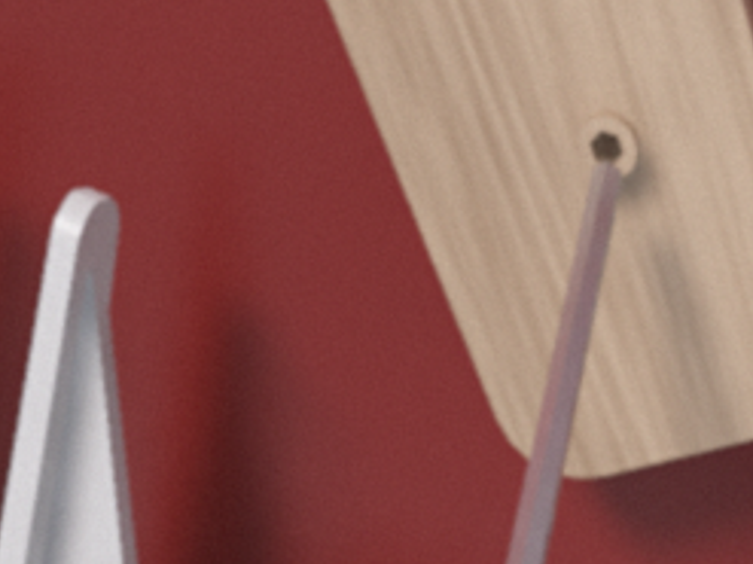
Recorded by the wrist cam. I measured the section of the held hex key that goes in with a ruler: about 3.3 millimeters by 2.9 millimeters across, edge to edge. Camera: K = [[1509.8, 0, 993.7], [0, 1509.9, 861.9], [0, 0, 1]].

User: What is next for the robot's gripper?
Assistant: Swing the held hex key's tail end 6.8 degrees right and 29.1 degrees toward the top of the picture, pivoting on its tip. Twist it 19.2 degrees counterclockwise, as seen from its tail end. Move the held hex key 0.1 cm left and 0.1 cm toward the top of the picture. Then slide it straight in.
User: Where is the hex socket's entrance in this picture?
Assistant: [606, 148]
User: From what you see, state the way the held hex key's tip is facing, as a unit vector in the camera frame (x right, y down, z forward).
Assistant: [0.03, -0.89, 0.46]
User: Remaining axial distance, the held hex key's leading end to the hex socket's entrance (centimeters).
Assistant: Hard to tell from nearly end-on: about 0 to 1.4 cm. A look from the side would settle it.
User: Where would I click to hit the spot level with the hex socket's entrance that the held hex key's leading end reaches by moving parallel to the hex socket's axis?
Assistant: [615, 161]
